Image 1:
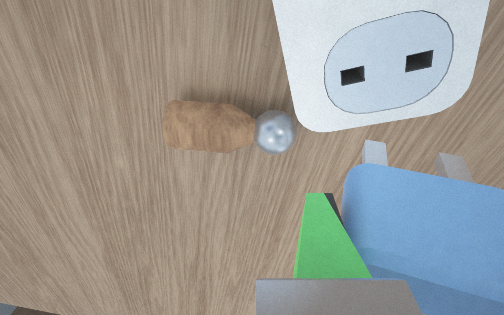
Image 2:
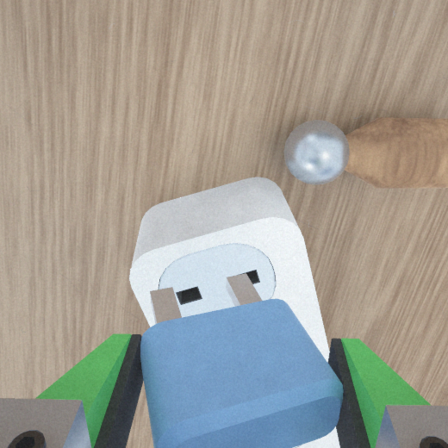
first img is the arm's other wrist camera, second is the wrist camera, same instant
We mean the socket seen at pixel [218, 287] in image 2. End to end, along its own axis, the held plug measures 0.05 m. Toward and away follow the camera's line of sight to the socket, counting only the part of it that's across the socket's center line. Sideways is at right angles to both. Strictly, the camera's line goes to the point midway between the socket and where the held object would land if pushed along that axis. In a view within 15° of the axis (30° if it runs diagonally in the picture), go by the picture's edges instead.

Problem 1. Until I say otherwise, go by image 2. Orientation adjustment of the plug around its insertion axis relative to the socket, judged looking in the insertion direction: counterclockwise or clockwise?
counterclockwise
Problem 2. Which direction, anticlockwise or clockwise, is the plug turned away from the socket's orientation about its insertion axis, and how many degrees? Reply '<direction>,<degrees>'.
clockwise,16.0
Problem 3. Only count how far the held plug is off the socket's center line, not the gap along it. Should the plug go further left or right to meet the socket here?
right
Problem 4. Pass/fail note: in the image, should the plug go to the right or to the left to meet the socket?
To the right
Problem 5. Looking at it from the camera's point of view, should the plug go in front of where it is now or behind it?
behind
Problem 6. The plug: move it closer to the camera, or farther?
Farther
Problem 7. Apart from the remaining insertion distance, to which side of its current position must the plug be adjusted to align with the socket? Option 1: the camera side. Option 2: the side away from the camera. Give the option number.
2
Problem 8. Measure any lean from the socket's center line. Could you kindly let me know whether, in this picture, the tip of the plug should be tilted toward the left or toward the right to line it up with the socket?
The tip should be tilted toward the right.
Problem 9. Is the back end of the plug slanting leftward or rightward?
It slants rightward.
